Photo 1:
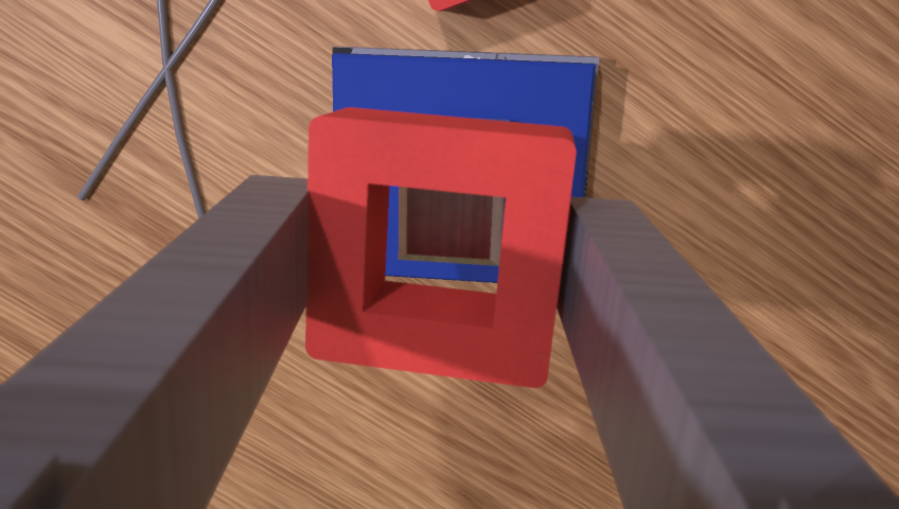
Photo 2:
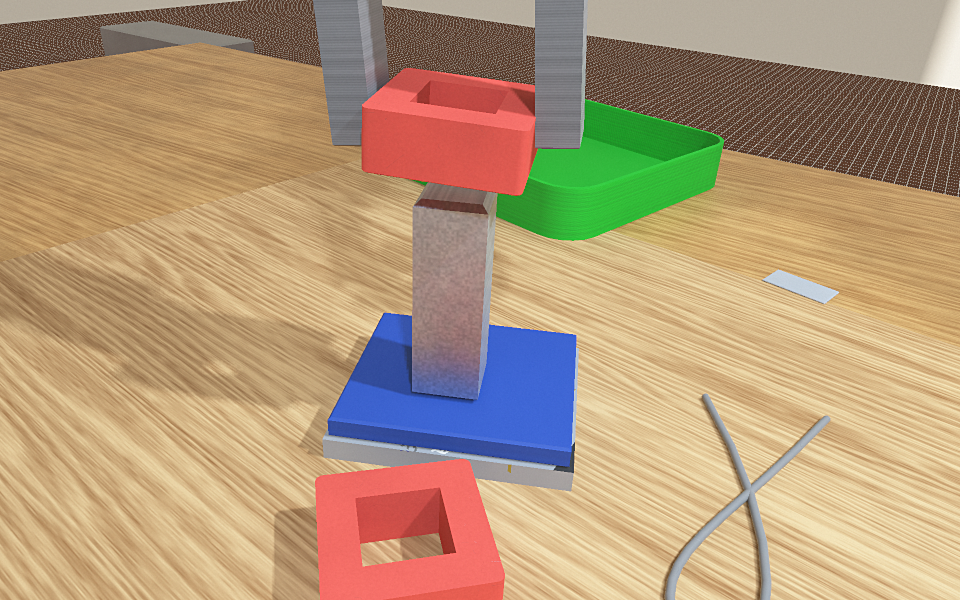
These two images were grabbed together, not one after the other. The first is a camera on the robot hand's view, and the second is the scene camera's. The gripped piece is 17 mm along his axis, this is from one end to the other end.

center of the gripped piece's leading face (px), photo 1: (446,230)
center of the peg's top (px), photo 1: (449,216)
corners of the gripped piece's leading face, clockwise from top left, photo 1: (339,106), (574,127), (547,348), (333,321)
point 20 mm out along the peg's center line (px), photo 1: (438,247)
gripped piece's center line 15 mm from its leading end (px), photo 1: (433,253)
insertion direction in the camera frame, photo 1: [0.09, -0.32, 0.94]
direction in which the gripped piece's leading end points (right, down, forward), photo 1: [0.14, -0.28, 0.95]
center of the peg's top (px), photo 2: (457,190)
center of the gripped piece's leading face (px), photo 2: (456,156)
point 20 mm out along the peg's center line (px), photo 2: (459,121)
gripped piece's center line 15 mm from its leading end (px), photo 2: (460,103)
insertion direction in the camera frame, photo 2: [-0.05, 0.87, 0.49]
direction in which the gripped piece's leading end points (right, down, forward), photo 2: [-0.09, 0.85, 0.52]
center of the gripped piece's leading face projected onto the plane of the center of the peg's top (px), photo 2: (455,190)
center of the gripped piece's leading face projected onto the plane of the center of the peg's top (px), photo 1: (451,216)
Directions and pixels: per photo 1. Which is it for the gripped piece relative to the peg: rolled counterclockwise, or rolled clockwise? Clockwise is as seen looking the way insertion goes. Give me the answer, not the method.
clockwise
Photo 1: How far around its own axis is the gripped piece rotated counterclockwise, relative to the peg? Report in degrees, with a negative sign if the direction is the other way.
-2
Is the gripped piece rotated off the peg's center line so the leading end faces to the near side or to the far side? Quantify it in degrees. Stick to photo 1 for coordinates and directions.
far side, 1°
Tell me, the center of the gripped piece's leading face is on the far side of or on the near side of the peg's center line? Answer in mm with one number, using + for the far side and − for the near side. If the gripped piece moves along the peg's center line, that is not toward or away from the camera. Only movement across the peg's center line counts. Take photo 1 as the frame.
0
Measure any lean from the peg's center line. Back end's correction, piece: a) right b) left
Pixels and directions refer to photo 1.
a
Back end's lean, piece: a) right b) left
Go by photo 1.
b
